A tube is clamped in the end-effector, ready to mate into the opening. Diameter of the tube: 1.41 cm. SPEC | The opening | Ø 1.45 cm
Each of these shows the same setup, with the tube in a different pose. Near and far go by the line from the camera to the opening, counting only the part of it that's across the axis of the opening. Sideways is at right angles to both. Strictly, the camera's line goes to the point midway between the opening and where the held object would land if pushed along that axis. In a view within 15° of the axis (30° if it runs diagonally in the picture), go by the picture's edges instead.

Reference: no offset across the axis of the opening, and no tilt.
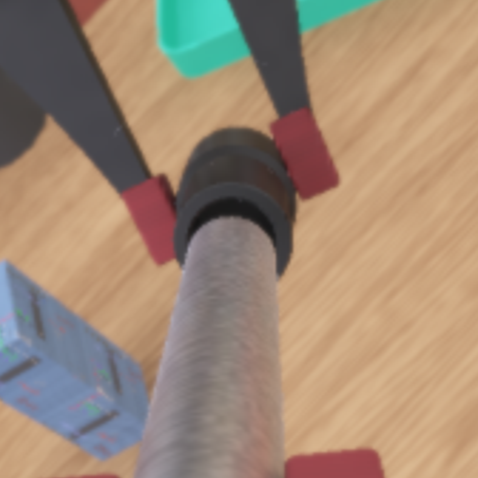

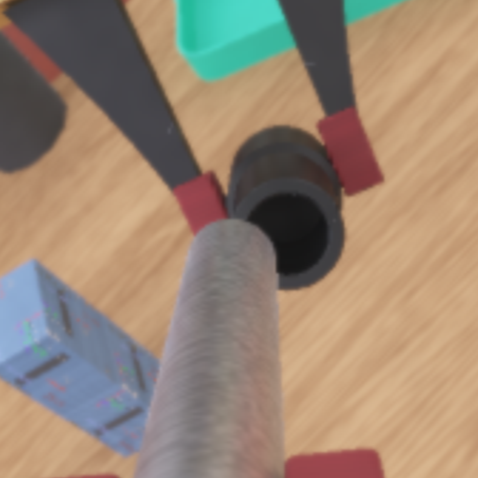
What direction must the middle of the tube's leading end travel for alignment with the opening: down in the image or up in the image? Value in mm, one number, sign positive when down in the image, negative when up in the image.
0

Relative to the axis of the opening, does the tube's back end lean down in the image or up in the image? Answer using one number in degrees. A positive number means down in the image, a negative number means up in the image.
0

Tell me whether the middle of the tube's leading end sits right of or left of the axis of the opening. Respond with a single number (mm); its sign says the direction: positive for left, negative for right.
9

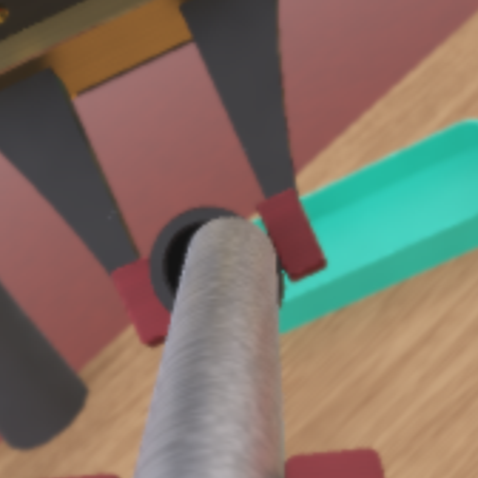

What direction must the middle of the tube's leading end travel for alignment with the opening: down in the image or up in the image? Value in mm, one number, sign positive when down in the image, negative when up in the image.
0

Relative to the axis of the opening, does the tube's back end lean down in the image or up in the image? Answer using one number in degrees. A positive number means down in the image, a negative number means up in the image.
21

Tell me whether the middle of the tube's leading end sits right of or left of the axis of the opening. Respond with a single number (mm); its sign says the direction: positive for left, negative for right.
-4

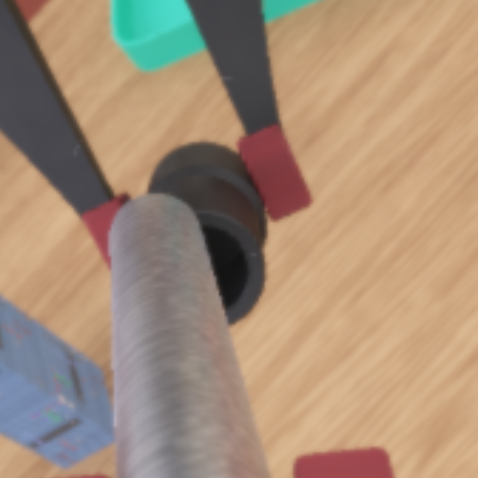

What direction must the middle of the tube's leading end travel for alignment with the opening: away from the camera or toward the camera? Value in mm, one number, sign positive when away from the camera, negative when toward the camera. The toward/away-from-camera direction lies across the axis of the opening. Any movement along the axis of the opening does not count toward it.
5

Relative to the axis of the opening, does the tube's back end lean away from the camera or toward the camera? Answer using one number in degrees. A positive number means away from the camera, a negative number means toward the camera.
1

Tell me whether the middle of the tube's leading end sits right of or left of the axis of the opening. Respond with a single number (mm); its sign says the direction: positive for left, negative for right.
8

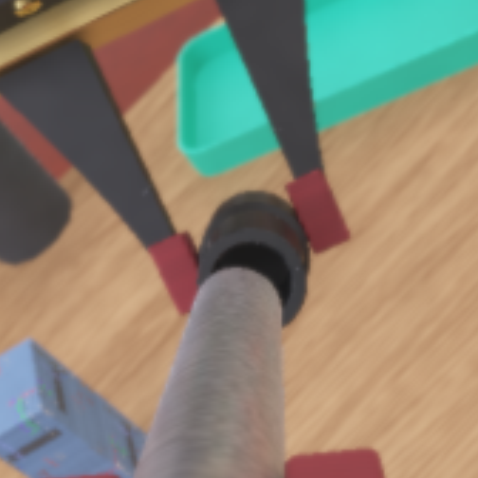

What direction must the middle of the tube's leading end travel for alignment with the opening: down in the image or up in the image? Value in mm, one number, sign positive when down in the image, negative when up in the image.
0

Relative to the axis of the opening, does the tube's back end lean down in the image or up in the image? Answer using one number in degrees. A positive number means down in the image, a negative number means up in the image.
0

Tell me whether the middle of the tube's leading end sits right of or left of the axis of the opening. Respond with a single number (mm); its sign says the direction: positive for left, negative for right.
2

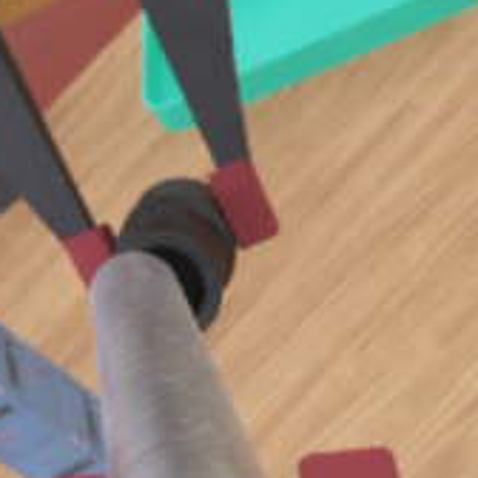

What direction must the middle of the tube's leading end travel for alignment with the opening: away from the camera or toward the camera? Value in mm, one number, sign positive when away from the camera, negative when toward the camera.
1

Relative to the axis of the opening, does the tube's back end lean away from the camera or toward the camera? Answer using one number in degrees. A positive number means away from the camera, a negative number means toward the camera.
-5

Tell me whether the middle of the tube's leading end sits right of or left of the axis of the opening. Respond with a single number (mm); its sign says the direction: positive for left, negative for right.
4

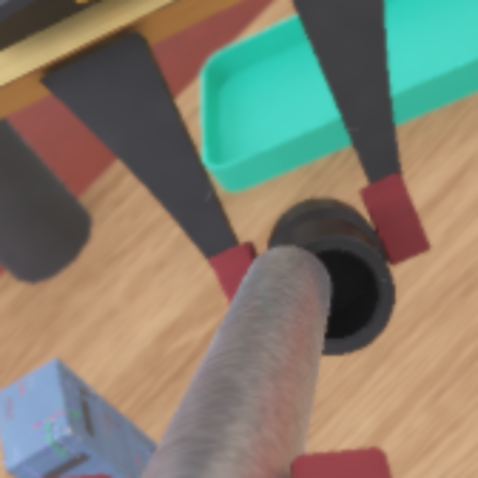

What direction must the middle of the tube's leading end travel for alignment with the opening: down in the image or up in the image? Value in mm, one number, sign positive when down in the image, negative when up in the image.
2

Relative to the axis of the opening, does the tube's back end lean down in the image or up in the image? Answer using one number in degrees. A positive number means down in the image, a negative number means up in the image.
4

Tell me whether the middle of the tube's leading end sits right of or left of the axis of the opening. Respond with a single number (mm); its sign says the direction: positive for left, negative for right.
8

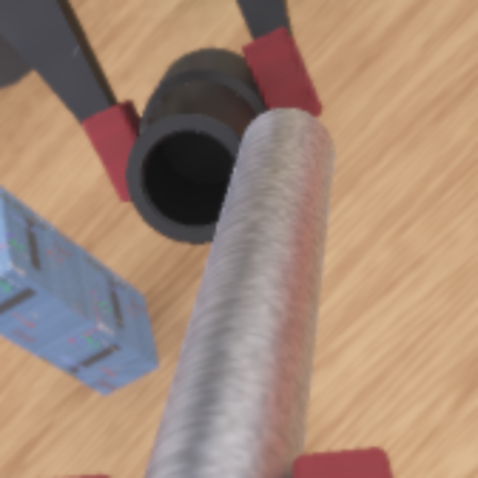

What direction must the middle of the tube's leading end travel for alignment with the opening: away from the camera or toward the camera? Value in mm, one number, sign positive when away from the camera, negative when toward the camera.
8

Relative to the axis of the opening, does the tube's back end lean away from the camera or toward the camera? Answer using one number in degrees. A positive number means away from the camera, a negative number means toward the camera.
9

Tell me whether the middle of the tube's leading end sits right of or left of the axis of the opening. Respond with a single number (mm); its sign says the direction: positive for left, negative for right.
-13
